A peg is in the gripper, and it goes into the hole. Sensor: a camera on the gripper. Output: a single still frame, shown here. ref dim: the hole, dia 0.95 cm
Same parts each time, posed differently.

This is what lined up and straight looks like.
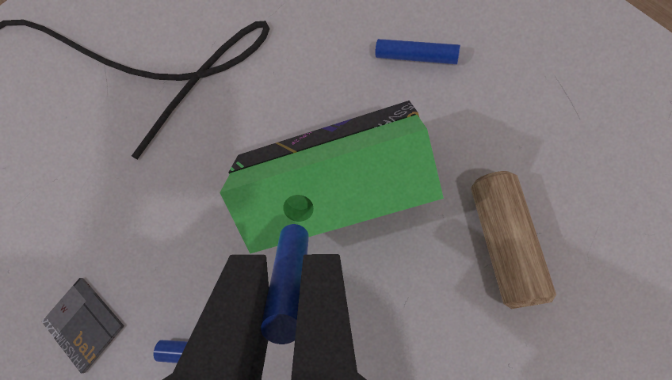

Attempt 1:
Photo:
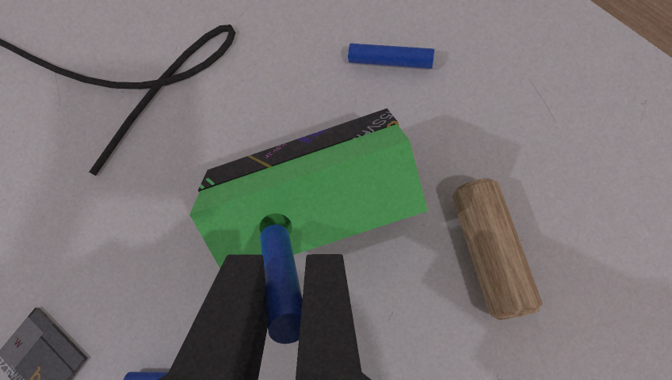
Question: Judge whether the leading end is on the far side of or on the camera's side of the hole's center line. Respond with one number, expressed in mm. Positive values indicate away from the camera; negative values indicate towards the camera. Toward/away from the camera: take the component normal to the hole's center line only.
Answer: -1.3
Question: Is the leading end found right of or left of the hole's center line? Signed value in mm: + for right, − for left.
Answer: -0.1
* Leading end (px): x=274, y=237
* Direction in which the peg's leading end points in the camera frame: [-0.21, -0.43, 0.88]

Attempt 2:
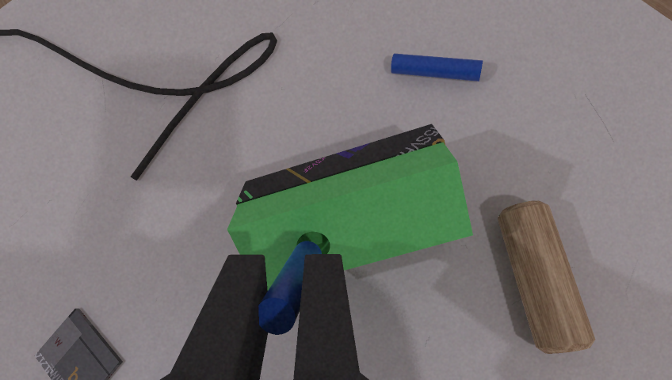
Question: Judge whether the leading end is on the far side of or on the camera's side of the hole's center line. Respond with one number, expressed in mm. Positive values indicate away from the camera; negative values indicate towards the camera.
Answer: 1.4
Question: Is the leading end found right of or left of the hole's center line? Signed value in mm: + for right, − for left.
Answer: -1.4
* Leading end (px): x=307, y=254
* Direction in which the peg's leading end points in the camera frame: [0.12, -0.20, 0.97]
